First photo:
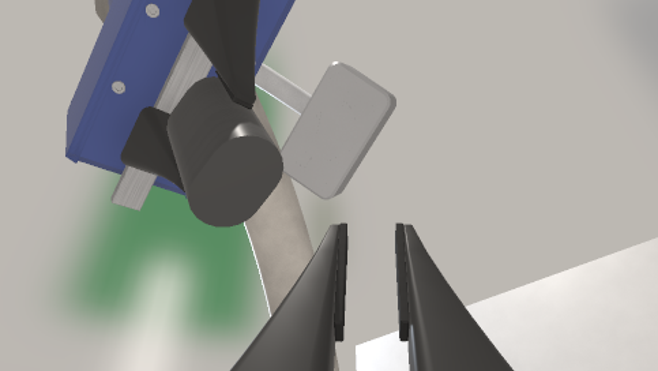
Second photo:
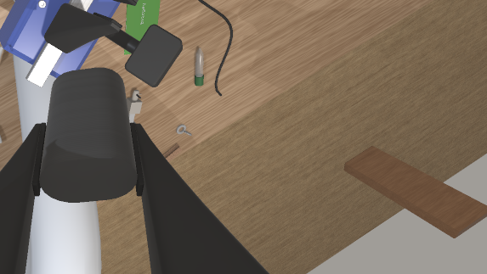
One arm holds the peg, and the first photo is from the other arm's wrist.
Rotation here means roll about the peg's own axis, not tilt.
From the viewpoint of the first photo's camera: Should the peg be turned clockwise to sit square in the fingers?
no
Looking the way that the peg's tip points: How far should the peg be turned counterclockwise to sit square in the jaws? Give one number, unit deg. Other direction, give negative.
-9
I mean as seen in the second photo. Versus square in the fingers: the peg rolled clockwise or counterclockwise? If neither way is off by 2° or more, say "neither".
counterclockwise
